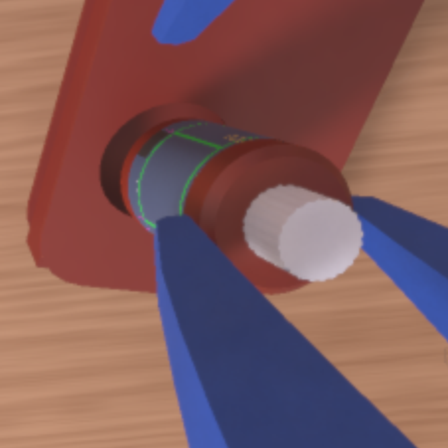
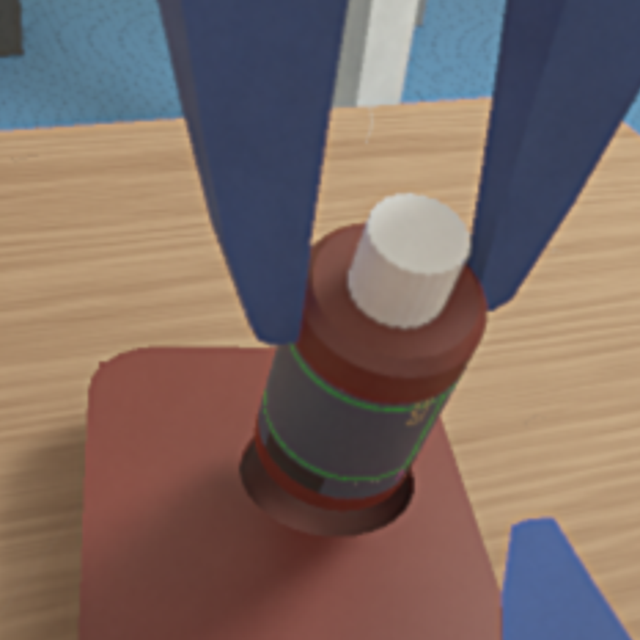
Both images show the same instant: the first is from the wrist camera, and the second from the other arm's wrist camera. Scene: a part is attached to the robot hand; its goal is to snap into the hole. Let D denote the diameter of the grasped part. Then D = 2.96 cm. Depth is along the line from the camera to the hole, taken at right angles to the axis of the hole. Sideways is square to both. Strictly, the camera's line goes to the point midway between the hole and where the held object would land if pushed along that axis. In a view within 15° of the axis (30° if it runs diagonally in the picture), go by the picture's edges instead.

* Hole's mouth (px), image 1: (165, 163)
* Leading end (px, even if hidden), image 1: (177, 176)
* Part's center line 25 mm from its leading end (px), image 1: (227, 199)
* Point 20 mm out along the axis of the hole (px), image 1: (198, 204)
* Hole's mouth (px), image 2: (327, 472)
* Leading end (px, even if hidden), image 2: (331, 444)
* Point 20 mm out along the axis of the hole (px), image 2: (341, 390)
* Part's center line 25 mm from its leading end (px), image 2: (363, 367)
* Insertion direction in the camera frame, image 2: [-0.08, 0.75, 0.66]
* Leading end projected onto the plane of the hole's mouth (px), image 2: (326, 473)
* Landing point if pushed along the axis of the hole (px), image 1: (166, 163)
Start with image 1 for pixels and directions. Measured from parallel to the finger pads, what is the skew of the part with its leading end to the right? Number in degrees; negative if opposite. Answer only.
0
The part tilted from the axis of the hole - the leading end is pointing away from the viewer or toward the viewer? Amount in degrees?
13° away
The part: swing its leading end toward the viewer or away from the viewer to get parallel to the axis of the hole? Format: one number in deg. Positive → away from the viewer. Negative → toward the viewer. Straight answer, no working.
-13
